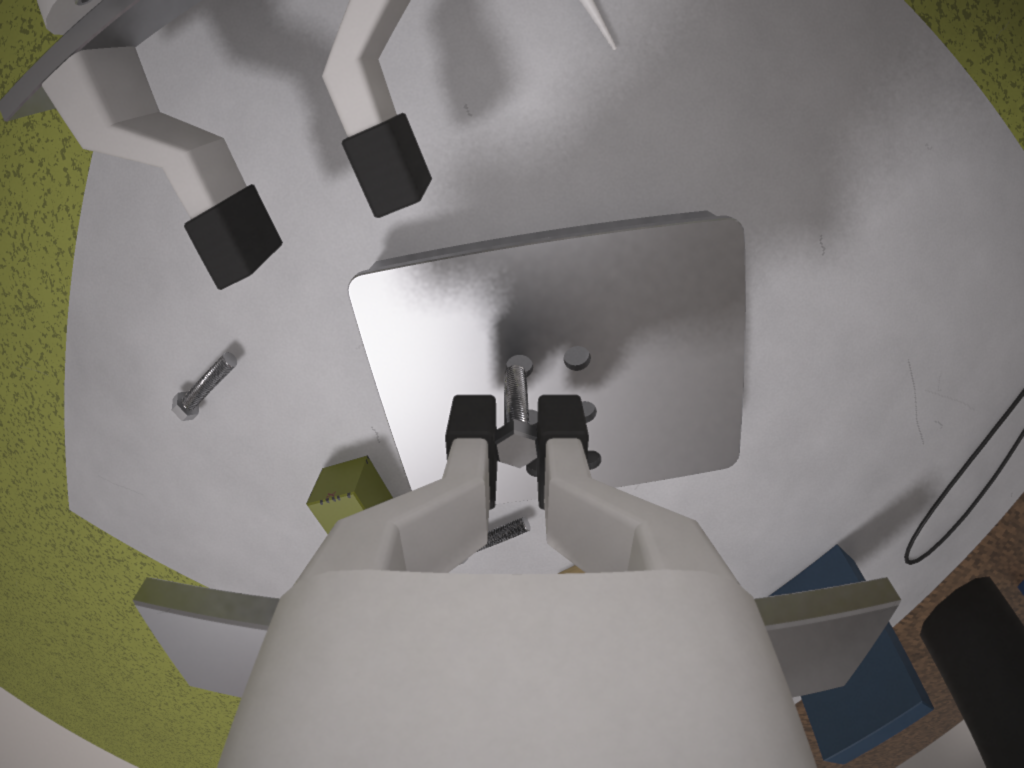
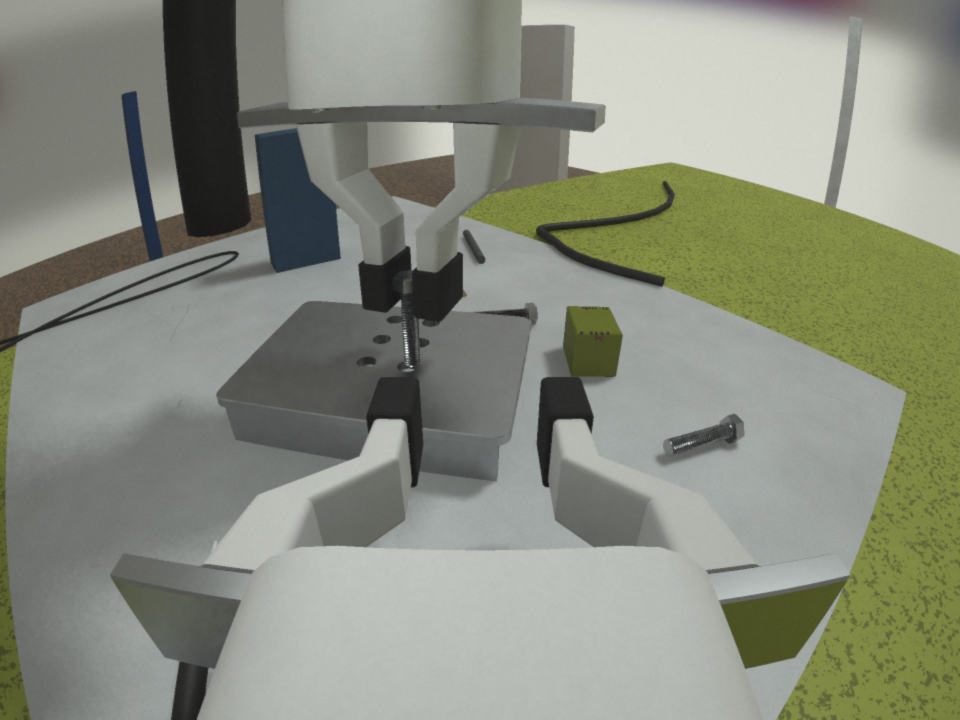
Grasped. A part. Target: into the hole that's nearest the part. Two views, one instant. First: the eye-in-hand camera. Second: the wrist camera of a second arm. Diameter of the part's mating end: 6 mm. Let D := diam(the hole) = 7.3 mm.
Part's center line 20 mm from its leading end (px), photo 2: (409, 311)
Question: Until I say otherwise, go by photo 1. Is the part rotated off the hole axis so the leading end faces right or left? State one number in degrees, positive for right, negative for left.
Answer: -1
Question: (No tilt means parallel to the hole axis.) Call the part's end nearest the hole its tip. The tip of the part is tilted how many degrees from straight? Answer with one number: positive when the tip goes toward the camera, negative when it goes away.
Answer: +3°
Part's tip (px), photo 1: (515, 373)
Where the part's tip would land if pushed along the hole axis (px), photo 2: (412, 364)
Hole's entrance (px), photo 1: (519, 367)
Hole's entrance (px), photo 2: (407, 366)
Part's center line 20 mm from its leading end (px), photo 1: (516, 416)
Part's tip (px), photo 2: (412, 363)
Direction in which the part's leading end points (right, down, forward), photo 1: [-0.01, -0.51, 0.86]
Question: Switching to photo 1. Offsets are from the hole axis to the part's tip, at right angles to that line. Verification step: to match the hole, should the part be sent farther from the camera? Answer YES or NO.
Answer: NO
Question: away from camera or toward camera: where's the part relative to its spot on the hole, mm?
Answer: away from camera, 2 mm
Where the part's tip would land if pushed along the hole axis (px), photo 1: (515, 373)
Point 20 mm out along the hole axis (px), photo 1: (520, 405)
